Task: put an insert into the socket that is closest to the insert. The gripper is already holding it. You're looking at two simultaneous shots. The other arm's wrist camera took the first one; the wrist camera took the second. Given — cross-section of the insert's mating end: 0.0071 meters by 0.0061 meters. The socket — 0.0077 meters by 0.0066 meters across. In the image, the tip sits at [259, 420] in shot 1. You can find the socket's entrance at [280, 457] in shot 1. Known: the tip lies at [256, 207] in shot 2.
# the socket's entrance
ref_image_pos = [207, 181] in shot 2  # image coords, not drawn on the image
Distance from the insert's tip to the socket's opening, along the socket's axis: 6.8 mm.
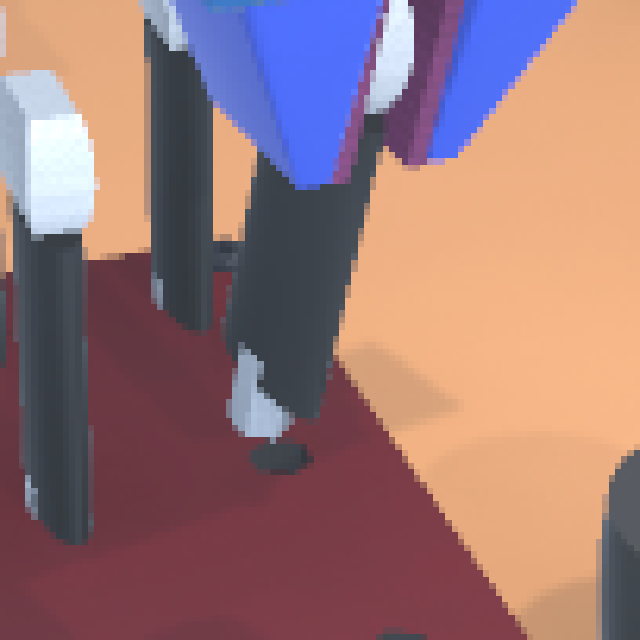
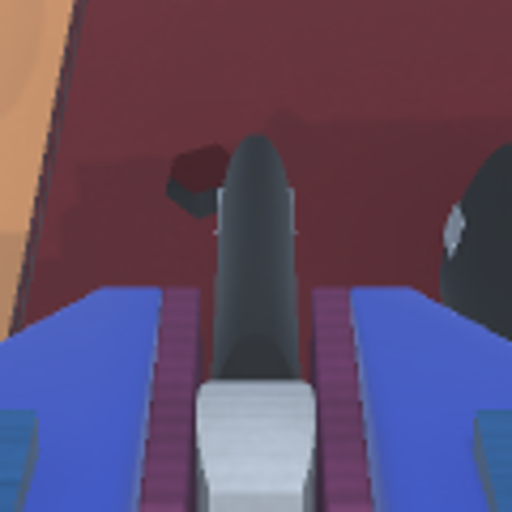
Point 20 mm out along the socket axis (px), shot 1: [281, 301]
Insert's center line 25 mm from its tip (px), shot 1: [300, 230]
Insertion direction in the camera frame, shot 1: [-0.03, 0.85, 0.53]
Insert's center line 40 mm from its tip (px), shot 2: [256, 442]
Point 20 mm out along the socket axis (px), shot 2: [226, 310]
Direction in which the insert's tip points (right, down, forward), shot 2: [0.00, -0.48, 0.88]
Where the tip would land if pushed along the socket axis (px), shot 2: [248, 167]
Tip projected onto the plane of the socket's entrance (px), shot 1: [259, 472]
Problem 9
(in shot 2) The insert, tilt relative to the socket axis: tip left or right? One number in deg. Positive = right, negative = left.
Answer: 4.2
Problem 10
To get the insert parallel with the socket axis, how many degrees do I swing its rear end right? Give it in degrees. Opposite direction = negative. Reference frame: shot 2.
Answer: 4.2
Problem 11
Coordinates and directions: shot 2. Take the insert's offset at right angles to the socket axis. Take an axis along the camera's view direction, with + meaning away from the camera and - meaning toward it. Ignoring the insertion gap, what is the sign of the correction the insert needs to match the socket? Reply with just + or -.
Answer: +
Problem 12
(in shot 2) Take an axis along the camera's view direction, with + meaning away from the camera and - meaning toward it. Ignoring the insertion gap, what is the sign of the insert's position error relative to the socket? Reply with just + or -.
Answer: -
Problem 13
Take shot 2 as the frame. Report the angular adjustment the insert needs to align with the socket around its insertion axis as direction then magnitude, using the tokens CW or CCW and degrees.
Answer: CW 13.6
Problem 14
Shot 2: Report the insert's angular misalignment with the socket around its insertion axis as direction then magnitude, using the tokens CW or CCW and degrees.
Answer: CCW 13.6
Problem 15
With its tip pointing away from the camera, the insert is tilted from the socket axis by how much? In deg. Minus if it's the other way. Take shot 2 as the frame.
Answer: 9.7
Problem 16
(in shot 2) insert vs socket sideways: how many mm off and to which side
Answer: 3.7 mm, right
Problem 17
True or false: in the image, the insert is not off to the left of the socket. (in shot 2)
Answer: True
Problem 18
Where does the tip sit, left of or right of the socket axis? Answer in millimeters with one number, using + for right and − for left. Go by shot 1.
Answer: -2.3
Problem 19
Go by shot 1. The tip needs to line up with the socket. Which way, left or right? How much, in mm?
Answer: Right, 2.3 mm
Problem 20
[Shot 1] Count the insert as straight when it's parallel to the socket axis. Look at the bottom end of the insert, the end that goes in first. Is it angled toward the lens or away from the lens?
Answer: away
